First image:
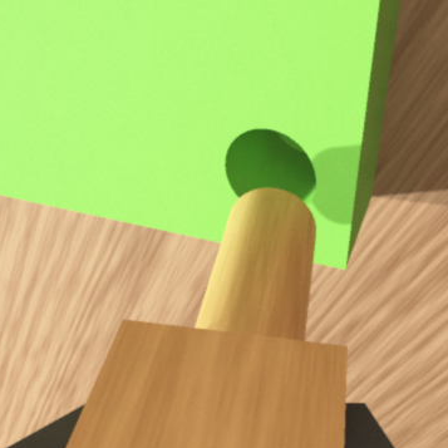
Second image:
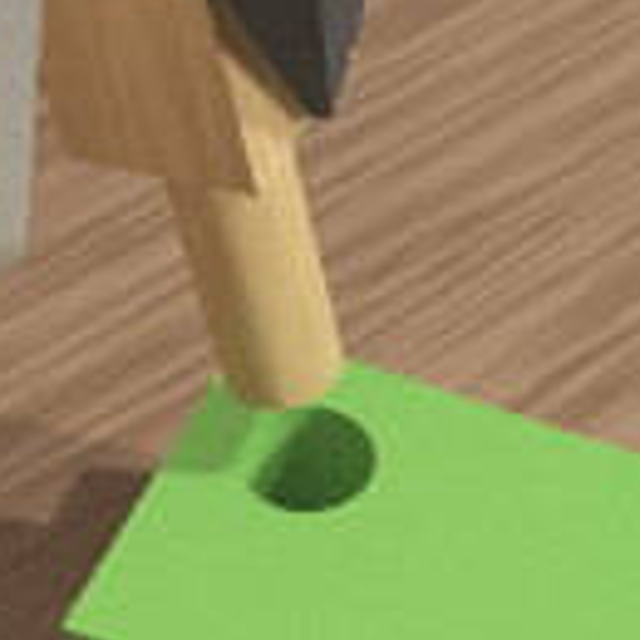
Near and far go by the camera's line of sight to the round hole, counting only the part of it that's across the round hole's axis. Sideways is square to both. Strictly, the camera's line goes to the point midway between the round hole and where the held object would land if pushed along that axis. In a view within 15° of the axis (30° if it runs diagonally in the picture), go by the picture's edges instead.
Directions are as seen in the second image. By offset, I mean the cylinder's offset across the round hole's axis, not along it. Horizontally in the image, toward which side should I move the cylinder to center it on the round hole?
The right.

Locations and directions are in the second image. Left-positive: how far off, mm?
2.1 mm

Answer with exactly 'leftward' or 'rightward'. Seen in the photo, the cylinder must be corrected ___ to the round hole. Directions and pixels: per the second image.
rightward

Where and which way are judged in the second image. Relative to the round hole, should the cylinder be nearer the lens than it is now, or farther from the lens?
Nearer

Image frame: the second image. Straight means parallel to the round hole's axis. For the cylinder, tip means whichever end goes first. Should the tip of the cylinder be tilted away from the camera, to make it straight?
Yes

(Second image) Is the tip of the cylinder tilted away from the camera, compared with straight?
No

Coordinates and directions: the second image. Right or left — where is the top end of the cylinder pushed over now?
It is pushed over to the left.

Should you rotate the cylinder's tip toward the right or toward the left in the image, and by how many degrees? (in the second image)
Toward the left, 10°

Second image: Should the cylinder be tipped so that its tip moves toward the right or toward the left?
Its tip should move toward the left.
